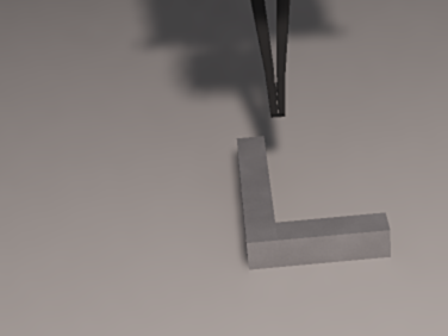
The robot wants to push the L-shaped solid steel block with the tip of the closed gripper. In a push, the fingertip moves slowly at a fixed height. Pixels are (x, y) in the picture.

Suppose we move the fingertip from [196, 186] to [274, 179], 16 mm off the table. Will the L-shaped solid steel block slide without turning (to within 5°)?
No
